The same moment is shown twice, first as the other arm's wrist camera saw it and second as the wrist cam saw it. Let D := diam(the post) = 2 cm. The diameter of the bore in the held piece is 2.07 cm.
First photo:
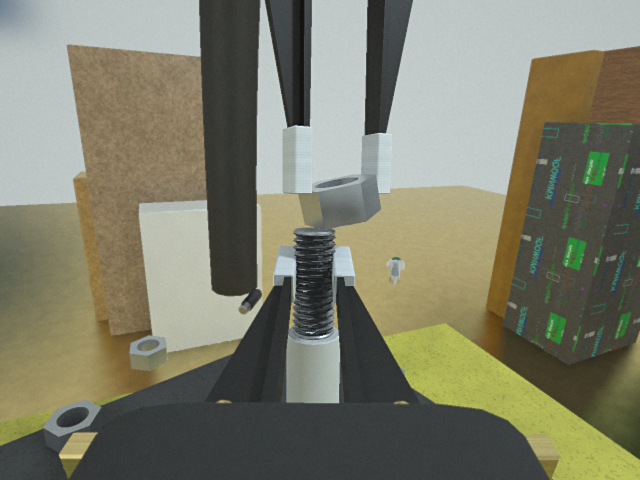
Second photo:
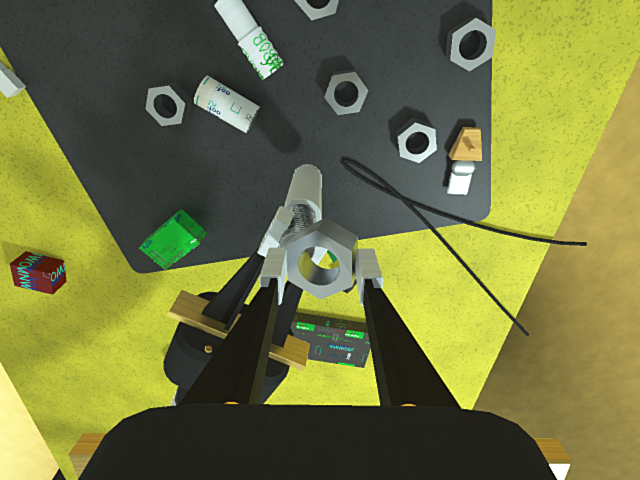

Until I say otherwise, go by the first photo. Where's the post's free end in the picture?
[314, 229]

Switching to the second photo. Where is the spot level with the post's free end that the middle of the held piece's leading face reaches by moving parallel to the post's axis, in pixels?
[327, 247]

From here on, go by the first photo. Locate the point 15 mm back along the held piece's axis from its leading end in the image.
[337, 186]

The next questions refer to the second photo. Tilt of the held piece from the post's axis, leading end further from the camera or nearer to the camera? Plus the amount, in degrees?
nearer, 2 deg

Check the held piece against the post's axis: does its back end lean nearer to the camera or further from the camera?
further

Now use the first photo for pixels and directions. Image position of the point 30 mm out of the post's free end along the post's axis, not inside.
[315, 162]

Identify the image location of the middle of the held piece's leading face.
[343, 217]

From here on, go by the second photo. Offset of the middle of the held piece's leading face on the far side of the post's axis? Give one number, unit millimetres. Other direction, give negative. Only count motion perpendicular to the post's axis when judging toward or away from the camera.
-2.7

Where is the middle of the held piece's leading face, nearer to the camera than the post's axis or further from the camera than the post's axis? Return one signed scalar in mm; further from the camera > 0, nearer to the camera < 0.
-2.7

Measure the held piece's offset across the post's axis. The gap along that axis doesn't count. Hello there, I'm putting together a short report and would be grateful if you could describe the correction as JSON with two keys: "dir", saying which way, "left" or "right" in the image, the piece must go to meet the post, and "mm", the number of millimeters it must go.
{"dir": "left", "mm": 15.9}

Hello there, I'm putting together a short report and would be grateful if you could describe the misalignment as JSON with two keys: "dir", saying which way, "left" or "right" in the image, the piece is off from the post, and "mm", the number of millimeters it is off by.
{"dir": "right", "mm": 15.9}

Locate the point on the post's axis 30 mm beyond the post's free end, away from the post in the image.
[292, 278]

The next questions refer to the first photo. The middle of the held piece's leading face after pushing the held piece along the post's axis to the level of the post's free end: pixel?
[342, 227]

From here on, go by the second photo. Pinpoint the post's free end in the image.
[296, 249]

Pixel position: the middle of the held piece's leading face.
[327, 251]

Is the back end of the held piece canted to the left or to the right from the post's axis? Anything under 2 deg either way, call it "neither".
left

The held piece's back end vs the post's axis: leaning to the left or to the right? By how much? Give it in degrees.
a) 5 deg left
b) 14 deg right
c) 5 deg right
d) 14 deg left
d
